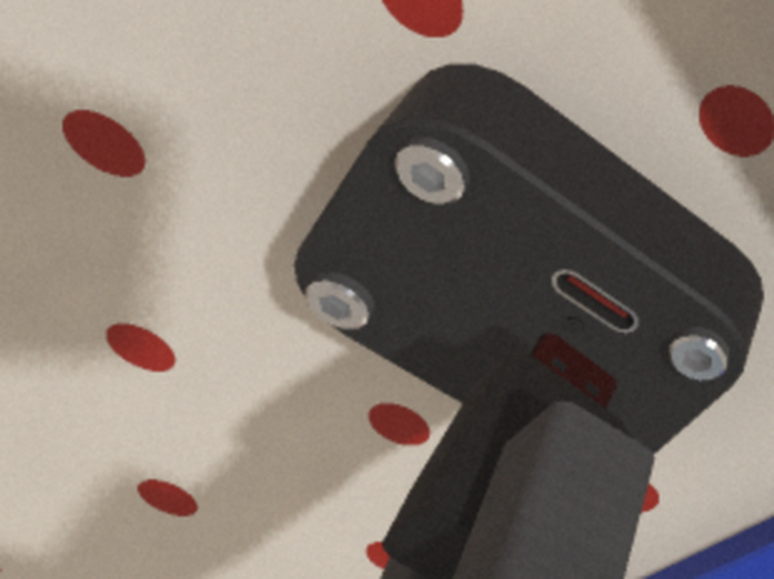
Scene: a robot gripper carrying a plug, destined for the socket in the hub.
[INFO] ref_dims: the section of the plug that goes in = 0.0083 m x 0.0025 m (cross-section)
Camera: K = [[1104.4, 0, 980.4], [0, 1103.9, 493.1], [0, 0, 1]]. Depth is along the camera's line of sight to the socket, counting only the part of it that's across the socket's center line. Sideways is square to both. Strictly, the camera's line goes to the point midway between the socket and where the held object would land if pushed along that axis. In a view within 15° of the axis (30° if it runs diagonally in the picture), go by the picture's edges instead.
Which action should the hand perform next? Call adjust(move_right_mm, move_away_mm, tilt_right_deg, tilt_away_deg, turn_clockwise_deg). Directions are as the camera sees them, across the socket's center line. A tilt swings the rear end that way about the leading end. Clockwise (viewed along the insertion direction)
adjust(-0.9, 0.7, 2, 1, -3)
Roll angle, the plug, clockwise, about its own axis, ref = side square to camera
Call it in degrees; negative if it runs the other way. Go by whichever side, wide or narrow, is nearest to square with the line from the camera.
15
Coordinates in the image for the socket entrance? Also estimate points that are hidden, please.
(595, 301)
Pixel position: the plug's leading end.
(579, 361)
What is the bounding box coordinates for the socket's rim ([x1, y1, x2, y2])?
[556, 273, 634, 329]
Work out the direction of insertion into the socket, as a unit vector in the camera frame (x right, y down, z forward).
[0.04, -0.73, 0.68]
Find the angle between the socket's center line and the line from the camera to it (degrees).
42
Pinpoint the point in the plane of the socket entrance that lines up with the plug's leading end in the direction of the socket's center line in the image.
(606, 300)
